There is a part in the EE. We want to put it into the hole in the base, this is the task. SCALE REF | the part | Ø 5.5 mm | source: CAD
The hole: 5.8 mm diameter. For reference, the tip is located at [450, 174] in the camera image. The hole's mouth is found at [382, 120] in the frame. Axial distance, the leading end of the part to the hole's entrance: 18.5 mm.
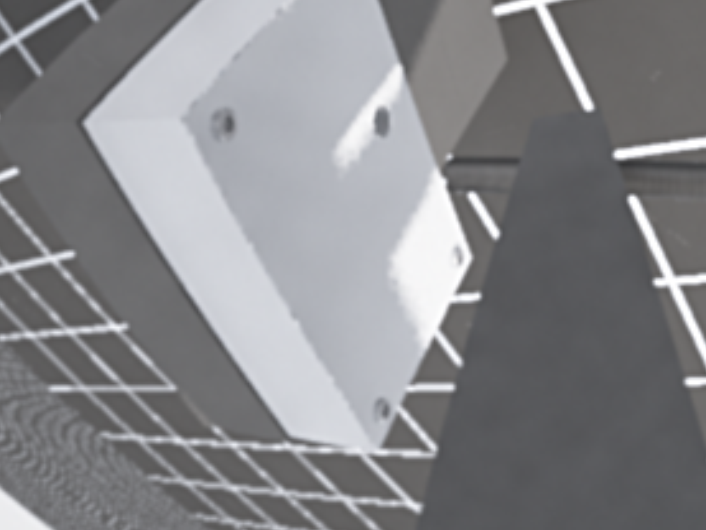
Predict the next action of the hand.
Swing the part's back end 5 deg closer to the camera, pivoting on its tip. Move the part 8 mm up in the image and 10 mm farther from the camera. Then guide it straight in.

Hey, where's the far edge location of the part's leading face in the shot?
[457, 174]

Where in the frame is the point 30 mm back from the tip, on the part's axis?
[646, 178]

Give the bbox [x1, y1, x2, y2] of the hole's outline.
[373, 103, 391, 137]

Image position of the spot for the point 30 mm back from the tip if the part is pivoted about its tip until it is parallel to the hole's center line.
[642, 182]

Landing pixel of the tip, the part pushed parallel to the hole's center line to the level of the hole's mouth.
[348, 171]

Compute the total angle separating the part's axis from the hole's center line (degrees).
5 deg
